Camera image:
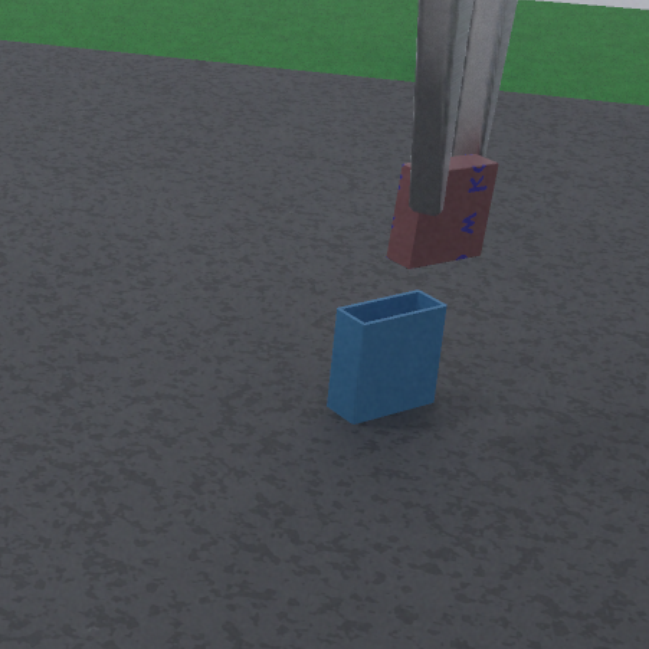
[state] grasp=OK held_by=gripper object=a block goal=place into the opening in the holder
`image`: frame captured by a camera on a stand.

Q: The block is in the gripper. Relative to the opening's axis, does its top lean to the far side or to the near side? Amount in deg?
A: Far side, 1°

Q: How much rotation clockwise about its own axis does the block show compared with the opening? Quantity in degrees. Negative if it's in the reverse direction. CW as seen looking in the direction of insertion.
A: -3

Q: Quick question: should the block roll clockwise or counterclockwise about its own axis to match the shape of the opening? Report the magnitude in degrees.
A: Clockwise, 3°

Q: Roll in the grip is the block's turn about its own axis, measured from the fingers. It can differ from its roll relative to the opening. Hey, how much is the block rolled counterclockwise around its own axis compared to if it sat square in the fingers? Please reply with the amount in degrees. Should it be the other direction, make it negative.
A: -26

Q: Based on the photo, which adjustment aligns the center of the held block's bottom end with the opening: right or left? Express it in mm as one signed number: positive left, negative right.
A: 11.9

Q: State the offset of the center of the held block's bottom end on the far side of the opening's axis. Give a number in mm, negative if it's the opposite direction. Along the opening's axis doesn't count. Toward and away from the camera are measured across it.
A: -13.0
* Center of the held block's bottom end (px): (433, 257)
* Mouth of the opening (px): (392, 306)
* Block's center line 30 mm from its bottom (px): (449, 174)
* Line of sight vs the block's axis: 70°
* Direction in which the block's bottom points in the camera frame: [-0.07, 0.94, 0.34]
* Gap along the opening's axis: 26.3 mm
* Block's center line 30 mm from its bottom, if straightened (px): (444, 174)
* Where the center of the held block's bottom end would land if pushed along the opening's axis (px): (424, 326)
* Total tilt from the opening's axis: 3°
